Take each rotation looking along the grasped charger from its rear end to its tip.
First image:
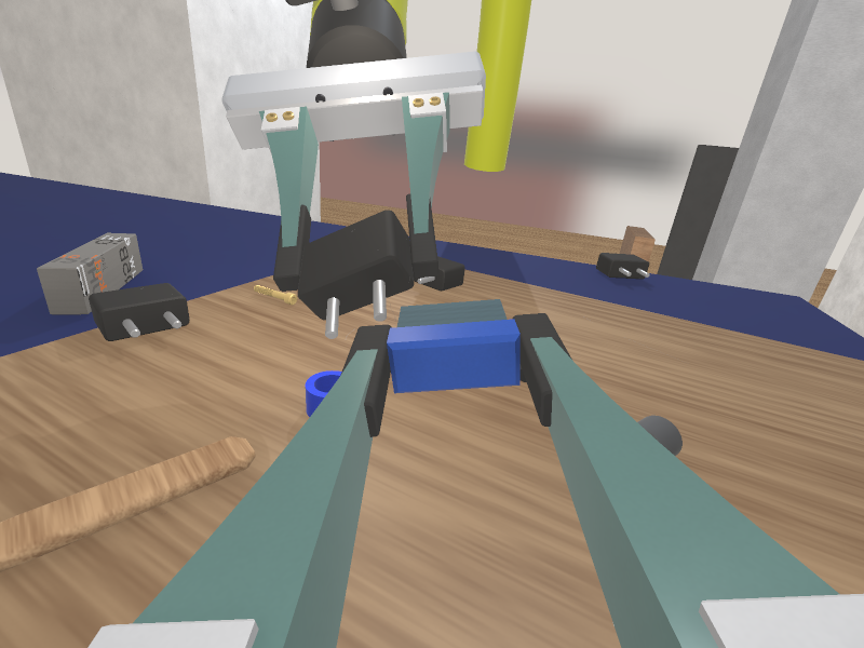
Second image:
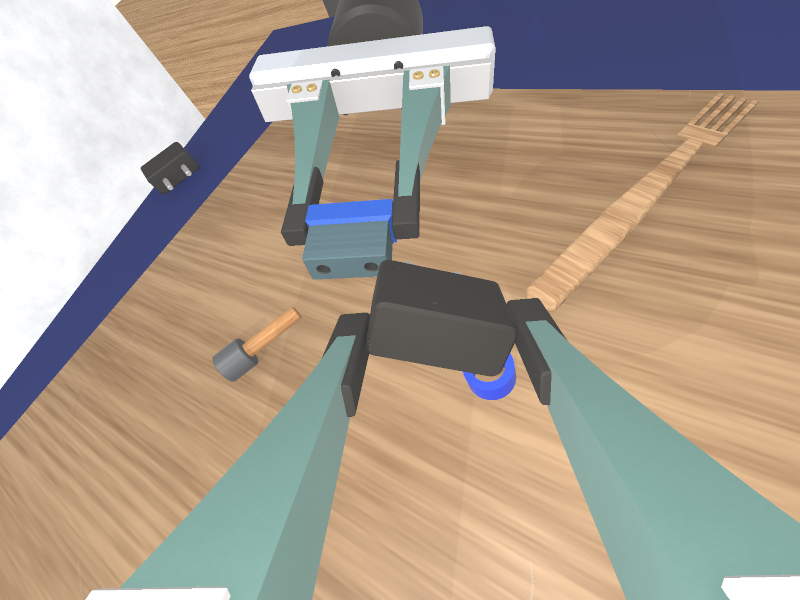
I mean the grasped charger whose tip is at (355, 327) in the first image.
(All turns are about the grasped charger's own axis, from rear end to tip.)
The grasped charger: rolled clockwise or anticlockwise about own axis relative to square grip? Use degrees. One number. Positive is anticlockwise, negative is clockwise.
-19

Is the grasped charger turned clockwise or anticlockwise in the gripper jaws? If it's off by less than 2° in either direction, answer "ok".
clockwise
